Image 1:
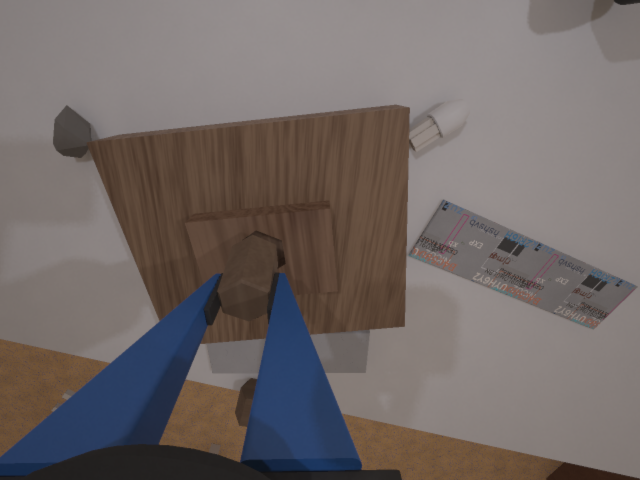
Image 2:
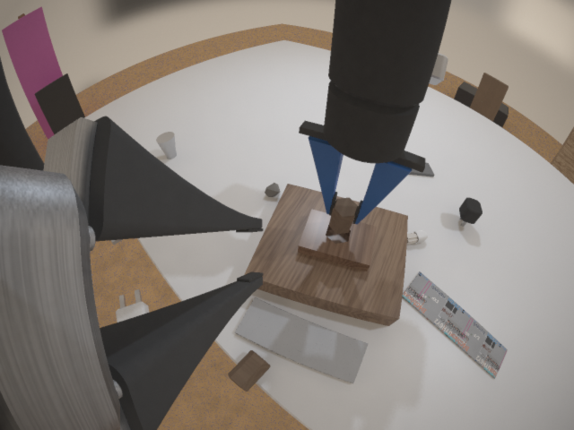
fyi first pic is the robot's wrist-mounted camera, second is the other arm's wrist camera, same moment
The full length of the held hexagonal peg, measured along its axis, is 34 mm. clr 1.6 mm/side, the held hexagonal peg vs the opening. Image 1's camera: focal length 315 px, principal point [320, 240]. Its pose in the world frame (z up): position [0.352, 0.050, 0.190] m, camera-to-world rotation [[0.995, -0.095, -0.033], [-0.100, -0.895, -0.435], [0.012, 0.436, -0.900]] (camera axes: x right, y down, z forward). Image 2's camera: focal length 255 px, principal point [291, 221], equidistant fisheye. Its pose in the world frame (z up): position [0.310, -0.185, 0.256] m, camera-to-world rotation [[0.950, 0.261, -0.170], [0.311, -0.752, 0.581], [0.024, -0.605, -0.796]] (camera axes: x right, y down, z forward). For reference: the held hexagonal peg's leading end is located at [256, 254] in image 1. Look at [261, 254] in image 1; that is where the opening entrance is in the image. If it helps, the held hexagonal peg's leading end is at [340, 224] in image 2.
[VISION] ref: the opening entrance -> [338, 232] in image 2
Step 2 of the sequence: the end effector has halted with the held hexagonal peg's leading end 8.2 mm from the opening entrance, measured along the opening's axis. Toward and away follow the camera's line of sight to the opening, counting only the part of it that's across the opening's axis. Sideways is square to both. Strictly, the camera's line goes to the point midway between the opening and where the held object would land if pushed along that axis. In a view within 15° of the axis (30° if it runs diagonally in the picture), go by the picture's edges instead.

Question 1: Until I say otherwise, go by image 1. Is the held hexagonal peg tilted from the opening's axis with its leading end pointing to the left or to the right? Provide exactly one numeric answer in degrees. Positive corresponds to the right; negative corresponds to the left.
-4.4

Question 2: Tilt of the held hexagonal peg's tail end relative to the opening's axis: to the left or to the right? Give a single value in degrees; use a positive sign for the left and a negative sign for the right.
-4.4

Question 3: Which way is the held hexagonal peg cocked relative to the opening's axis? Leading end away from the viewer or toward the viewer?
Toward

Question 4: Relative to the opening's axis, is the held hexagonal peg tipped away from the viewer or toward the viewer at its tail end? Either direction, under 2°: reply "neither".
Away

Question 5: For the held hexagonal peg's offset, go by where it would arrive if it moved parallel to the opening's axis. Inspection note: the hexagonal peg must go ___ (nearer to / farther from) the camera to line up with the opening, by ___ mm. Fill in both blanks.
Farther from, 4.1 mm

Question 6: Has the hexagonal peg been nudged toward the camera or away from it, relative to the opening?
Toward it

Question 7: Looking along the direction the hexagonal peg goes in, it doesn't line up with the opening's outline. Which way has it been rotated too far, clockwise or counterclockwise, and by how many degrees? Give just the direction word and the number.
clockwise 5.5

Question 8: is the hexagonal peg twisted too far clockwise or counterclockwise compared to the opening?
clockwise

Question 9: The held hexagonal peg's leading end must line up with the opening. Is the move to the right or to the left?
Right
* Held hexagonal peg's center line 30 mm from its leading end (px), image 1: [246, 296]
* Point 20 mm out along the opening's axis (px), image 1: [254, 274]
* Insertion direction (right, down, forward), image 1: [-0.01, -0.44, 0.90]
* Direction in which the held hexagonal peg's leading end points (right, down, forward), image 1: [-0.04, -0.56, 0.83]
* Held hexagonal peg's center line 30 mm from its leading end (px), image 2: [345, 209]
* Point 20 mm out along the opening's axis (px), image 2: [341, 221]
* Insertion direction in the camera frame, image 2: [-0.02, 0.60, 0.80]
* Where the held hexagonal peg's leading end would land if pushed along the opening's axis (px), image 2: [338, 229]
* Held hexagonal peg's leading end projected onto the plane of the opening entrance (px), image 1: [258, 246]
